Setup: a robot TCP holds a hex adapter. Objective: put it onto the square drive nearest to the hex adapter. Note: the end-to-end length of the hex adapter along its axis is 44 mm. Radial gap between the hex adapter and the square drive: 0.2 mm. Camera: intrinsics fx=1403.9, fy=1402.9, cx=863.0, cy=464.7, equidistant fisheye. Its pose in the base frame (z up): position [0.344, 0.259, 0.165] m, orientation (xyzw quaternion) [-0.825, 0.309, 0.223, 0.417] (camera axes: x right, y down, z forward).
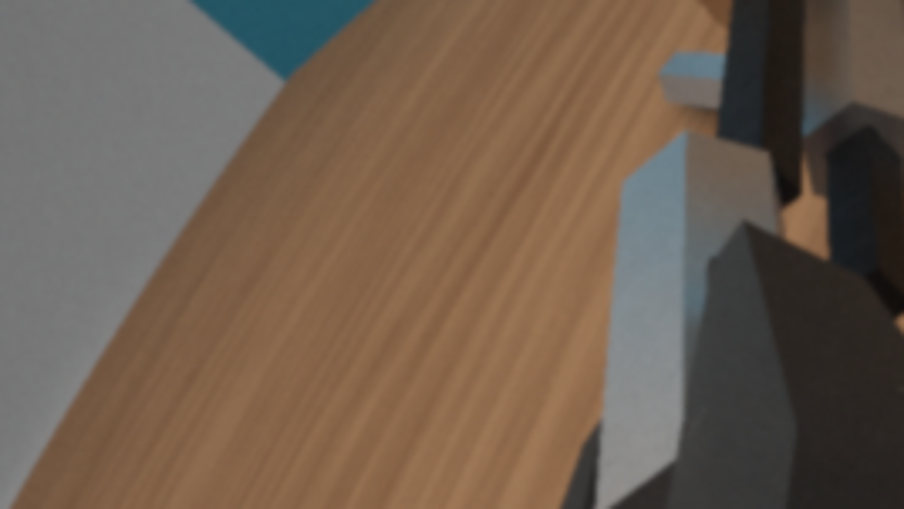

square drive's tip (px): (756,191)
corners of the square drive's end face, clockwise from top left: (707,188), (759,150), (804,194), (753,231)
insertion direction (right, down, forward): [-0.03, -0.69, 0.72]
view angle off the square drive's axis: 32.8°
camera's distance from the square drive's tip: 13.0 cm
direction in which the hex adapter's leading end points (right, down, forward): [-0.10, -0.65, 0.76]
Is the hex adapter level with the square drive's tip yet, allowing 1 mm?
no
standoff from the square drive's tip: 0.38 cm
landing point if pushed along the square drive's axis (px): (707,179)
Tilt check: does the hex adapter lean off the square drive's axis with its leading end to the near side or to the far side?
far side
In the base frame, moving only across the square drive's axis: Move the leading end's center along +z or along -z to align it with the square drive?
-z
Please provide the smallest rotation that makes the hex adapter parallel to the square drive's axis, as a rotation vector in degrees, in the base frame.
[0, 0, -5]
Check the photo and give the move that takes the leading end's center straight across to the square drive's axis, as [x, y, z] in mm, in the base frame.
[2.3, -1.0, -3.9]
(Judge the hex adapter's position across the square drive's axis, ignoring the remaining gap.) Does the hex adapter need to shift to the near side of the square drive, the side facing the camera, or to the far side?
far
